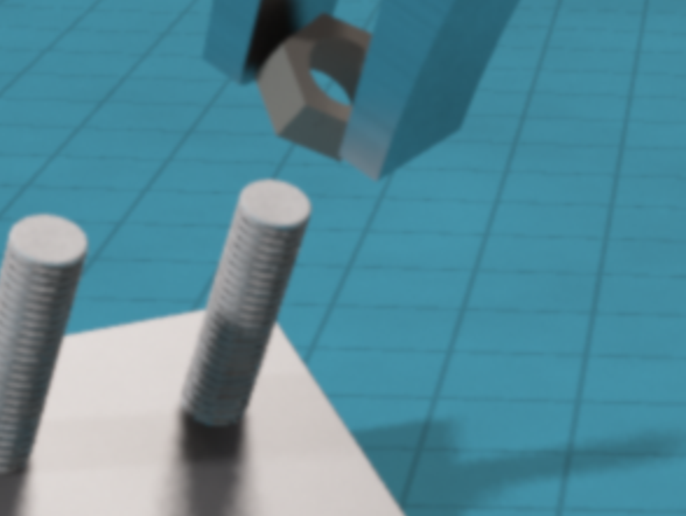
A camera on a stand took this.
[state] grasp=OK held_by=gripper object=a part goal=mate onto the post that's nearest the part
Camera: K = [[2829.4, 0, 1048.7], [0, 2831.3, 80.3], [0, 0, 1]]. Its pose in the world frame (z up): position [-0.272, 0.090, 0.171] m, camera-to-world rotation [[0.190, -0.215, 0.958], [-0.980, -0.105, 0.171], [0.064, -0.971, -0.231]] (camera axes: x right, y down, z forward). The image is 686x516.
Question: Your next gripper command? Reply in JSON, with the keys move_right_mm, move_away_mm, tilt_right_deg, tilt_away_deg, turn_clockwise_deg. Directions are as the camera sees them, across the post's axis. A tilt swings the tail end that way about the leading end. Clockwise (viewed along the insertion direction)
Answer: {"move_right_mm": -1.0, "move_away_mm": 1.1, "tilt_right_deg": -17, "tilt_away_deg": 13, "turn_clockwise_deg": 0}

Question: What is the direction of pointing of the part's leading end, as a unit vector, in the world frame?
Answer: [0.34, 0.66, -0.67]

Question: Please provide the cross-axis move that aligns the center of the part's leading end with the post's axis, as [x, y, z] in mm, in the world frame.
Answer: [0.6, 1.1, 0.7]

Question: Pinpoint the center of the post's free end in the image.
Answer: [276, 201]

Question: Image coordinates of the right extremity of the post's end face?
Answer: [311, 211]

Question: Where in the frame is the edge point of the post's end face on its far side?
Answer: [283, 181]

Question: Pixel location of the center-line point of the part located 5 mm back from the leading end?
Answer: [333, 84]

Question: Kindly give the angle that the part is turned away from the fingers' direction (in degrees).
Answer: 21°

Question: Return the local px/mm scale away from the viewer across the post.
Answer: 4.6

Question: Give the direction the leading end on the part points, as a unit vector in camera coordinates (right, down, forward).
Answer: [-0.63, 0.51, 0.59]

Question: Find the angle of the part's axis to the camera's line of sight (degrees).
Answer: 43°

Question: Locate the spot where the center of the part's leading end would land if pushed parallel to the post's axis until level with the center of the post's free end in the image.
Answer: [282, 208]

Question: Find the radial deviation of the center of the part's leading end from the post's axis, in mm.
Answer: 1.5 mm
